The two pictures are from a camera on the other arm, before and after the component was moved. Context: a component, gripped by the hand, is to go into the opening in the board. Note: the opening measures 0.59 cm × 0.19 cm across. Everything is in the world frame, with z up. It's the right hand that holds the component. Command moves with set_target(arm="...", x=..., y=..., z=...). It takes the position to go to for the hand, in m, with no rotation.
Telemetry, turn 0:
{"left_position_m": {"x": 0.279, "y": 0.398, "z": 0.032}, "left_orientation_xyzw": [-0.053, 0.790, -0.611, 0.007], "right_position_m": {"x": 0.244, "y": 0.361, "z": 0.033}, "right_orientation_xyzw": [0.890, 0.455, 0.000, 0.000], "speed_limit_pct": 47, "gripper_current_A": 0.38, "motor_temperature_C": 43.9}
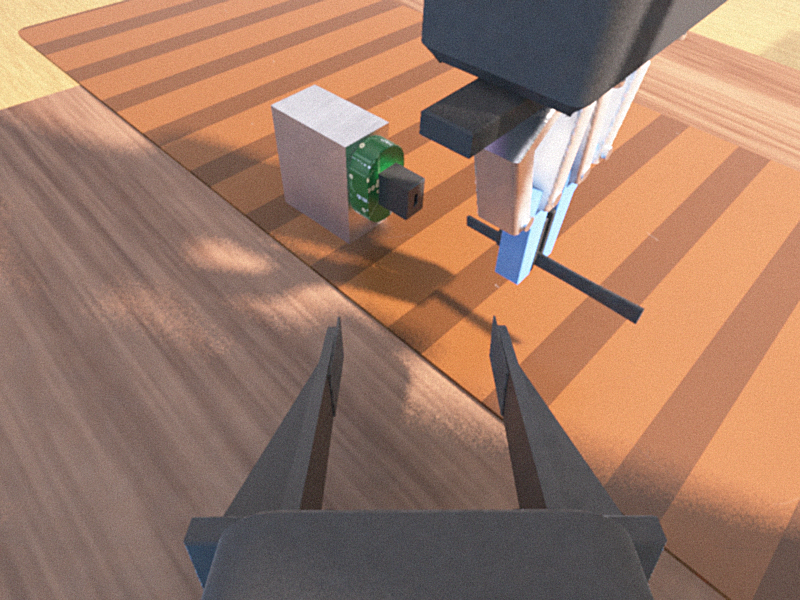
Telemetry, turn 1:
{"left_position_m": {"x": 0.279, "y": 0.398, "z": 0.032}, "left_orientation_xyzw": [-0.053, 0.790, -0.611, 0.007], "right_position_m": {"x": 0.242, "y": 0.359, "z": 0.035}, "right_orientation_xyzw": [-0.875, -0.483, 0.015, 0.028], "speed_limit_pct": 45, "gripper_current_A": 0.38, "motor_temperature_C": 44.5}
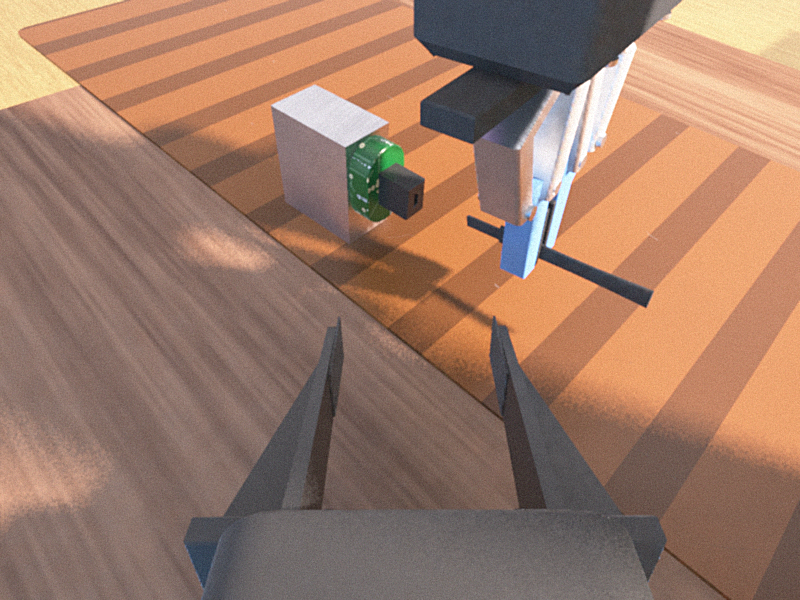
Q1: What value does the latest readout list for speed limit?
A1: 45%
